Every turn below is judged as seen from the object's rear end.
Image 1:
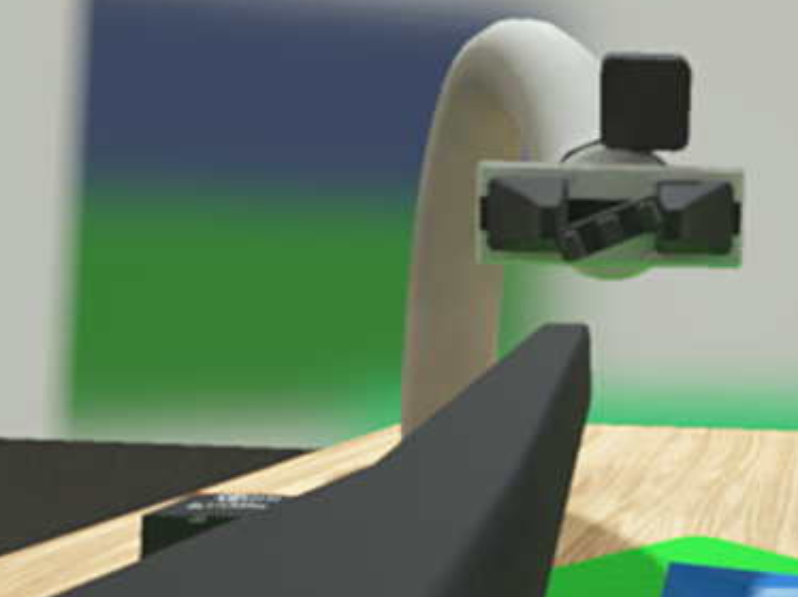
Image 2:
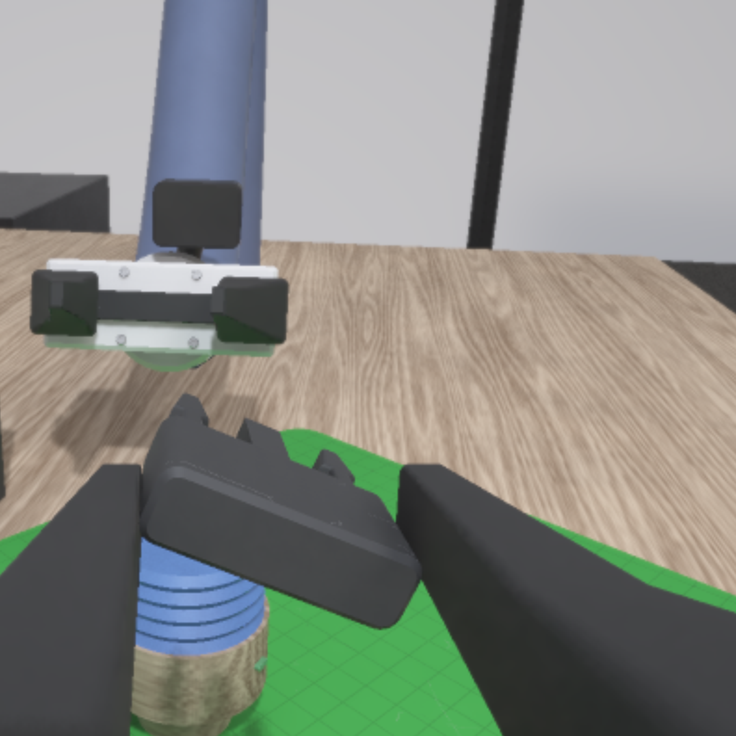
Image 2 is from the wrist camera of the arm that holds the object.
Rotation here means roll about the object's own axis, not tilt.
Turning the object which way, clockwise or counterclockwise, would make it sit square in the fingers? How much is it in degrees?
counterclockwise, 22.7°

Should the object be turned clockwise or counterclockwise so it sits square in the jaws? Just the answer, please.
counterclockwise
